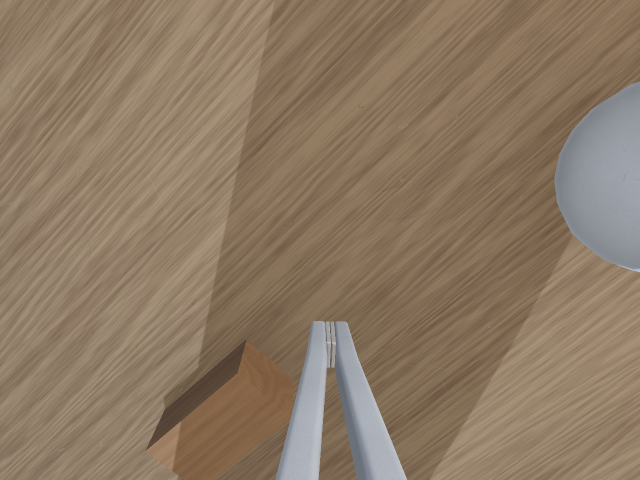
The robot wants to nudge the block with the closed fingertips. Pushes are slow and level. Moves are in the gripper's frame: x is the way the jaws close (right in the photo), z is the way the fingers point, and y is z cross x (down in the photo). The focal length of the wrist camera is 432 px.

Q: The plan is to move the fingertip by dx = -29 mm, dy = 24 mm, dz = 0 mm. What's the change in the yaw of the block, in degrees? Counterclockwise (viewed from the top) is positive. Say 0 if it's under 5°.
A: 0

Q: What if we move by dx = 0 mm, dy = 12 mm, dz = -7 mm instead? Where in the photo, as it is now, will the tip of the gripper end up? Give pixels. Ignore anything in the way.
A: (328, 366)
